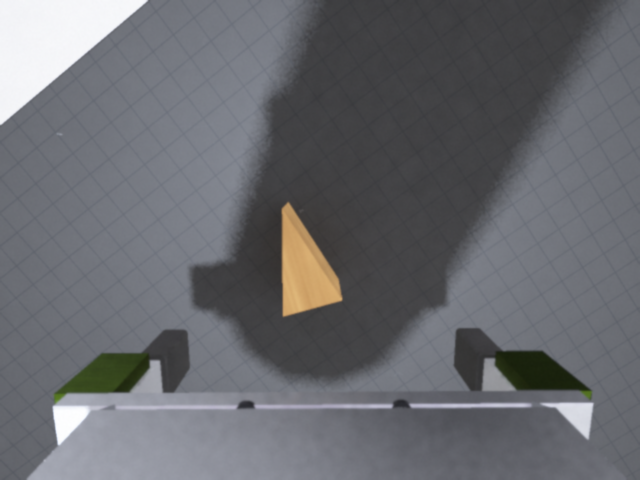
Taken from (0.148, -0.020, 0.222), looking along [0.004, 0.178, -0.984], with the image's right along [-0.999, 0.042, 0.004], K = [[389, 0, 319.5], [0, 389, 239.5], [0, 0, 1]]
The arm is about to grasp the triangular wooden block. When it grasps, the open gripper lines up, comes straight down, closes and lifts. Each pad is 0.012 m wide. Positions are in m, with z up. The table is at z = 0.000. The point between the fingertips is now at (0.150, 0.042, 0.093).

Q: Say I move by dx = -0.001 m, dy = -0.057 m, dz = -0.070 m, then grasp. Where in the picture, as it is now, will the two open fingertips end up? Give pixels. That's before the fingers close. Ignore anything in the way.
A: (225, 180) and (411, 179)

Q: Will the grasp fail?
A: Yes.

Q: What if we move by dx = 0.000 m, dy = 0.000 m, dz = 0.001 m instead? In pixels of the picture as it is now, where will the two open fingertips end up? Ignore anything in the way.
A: (188, 350) and (454, 348)

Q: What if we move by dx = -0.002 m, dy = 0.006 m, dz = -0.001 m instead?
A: (198, 362) and (458, 360)
